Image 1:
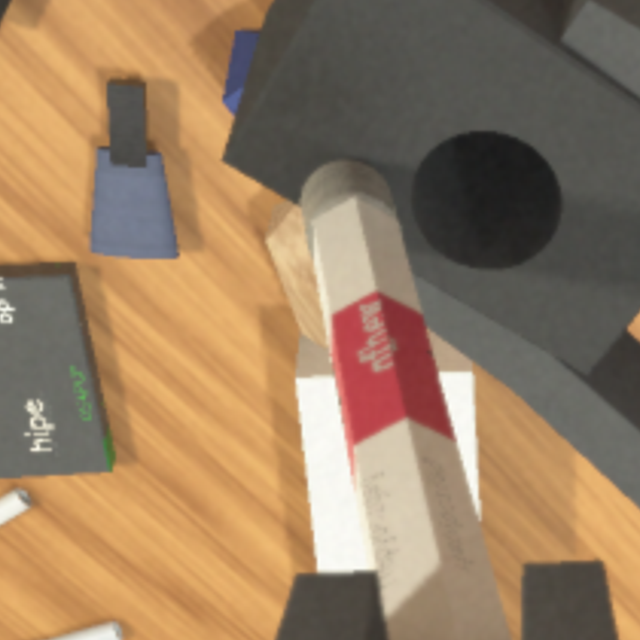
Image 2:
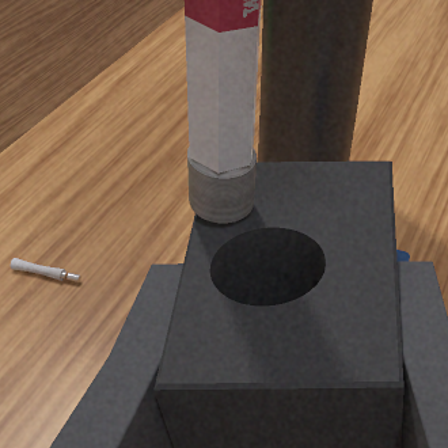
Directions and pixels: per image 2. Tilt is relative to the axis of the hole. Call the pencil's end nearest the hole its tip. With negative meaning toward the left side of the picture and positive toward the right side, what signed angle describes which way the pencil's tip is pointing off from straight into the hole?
-8°
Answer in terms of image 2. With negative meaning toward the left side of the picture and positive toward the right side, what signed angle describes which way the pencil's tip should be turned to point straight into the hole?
+8°
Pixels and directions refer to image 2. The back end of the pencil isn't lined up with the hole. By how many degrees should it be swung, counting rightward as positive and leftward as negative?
-8°
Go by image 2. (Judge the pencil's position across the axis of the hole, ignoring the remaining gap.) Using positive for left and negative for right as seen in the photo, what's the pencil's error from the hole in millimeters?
+6 mm
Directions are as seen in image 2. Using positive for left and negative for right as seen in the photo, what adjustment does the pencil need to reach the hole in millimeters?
-6 mm
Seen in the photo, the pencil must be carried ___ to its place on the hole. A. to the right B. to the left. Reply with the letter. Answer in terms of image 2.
A
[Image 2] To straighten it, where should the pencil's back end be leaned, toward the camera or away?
It should be leaned away from the camera.
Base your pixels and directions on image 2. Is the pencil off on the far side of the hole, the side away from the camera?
Yes
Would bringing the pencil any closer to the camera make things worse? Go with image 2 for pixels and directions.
No
